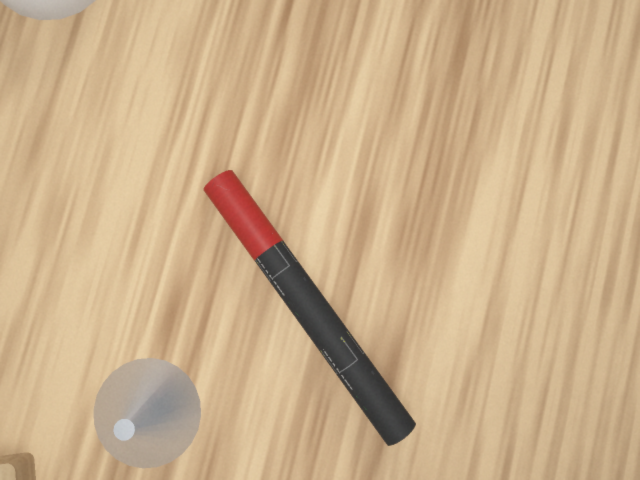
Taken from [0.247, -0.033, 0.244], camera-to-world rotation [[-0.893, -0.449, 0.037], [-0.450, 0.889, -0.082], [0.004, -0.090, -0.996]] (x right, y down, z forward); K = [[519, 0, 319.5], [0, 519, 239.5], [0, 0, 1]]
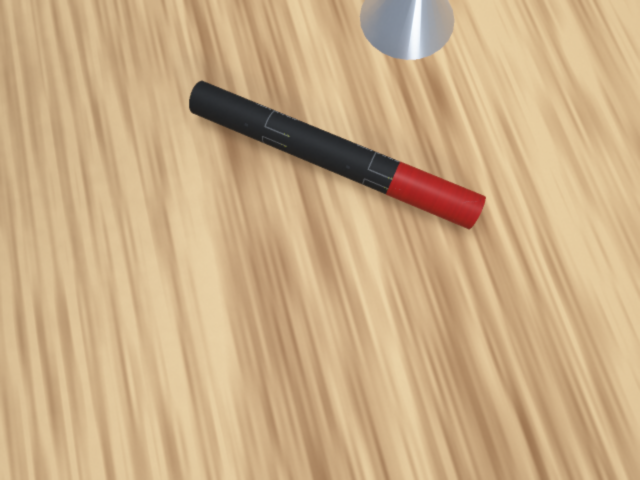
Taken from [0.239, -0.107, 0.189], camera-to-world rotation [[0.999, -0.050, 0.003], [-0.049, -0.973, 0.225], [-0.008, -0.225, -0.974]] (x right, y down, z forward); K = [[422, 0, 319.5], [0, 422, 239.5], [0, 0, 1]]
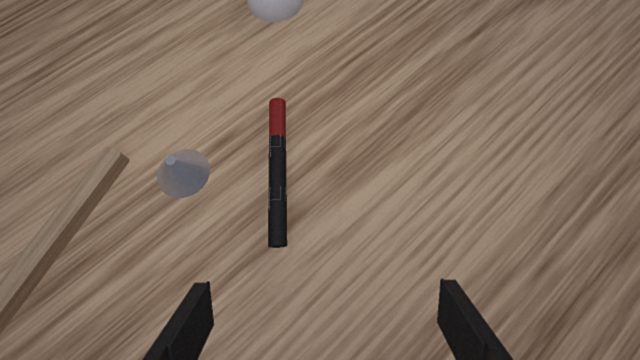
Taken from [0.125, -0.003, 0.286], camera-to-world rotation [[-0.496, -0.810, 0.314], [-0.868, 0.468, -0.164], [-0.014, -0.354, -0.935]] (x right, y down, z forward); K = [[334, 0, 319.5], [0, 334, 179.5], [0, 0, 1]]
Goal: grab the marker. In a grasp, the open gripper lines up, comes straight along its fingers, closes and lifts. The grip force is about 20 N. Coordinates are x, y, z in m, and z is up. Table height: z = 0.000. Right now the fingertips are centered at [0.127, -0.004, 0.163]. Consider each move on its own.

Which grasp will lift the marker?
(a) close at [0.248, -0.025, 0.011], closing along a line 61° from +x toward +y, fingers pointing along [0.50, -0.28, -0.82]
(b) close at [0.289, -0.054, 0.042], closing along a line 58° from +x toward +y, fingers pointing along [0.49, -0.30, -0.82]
(a)

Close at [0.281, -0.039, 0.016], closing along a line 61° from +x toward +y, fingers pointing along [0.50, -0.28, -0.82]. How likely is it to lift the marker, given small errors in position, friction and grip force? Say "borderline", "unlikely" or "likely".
borderline

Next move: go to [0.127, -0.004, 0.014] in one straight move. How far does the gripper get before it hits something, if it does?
All the way

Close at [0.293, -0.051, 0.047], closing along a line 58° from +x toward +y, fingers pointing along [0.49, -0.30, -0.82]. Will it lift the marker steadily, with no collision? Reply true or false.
false

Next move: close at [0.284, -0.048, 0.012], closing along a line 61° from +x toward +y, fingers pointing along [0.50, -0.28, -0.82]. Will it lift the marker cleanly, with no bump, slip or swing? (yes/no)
yes

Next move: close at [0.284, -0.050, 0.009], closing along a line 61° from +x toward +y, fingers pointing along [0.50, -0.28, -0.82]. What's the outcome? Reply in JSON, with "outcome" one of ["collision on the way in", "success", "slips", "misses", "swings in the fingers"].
{"outcome": "success"}
